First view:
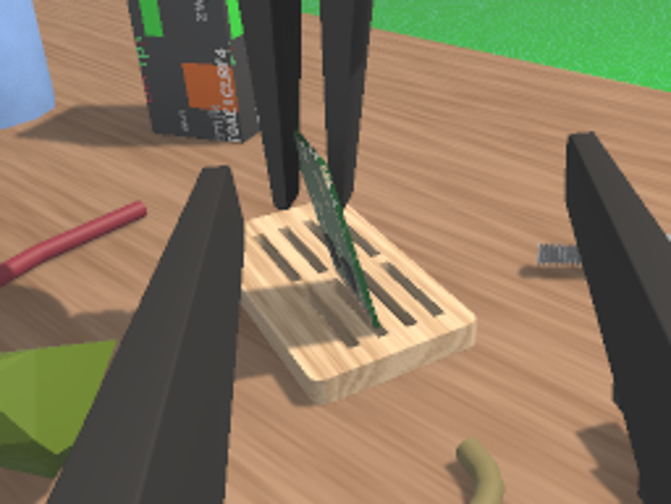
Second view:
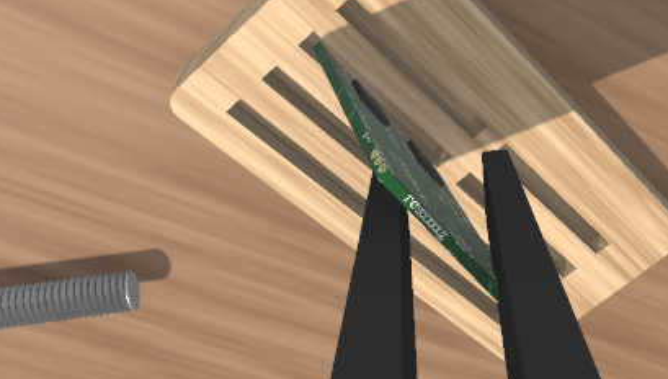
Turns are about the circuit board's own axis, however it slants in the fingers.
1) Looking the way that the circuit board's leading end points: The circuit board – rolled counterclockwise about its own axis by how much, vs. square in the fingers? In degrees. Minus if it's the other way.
+33
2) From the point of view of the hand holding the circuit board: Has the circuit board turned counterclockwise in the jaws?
Yes
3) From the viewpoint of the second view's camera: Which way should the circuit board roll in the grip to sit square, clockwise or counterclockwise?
Clockwise
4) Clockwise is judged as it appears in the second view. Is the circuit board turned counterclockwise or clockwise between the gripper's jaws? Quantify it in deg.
Counterclockwise, 33°
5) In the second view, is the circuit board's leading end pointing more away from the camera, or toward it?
Away
